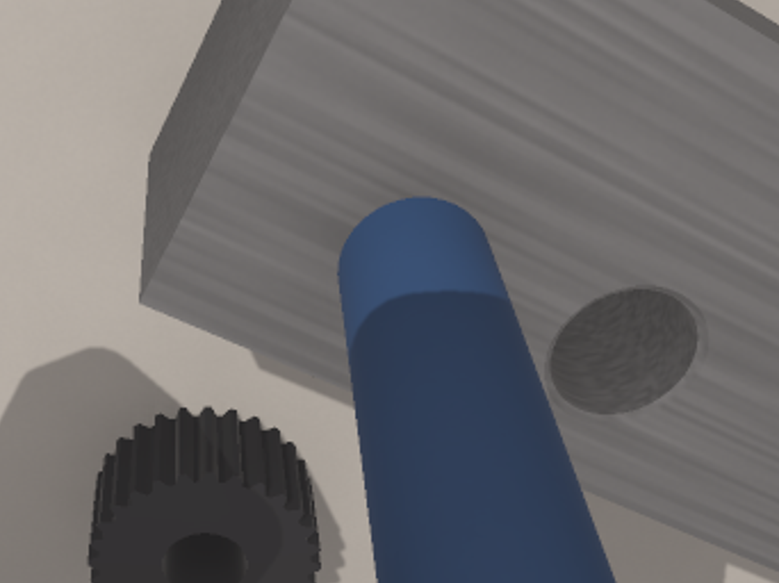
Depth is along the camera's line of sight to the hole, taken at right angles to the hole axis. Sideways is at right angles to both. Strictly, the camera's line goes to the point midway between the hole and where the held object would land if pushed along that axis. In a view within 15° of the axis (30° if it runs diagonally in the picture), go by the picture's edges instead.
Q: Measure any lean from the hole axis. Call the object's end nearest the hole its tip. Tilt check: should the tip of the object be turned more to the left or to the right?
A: left

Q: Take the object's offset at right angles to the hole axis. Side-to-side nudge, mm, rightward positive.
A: 16.2 mm

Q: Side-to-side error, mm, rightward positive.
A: -16.2 mm

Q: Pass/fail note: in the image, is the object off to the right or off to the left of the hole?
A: Off to the left

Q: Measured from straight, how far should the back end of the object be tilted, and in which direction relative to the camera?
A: 2°, away from the camera

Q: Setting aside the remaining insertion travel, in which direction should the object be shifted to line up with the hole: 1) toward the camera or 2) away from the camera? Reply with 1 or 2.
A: 2

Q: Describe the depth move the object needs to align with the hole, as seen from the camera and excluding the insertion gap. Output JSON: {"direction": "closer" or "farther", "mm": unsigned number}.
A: {"direction": "farther", "mm": 25.0}

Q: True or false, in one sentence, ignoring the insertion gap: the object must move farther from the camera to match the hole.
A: True, it must move farther from the camera.
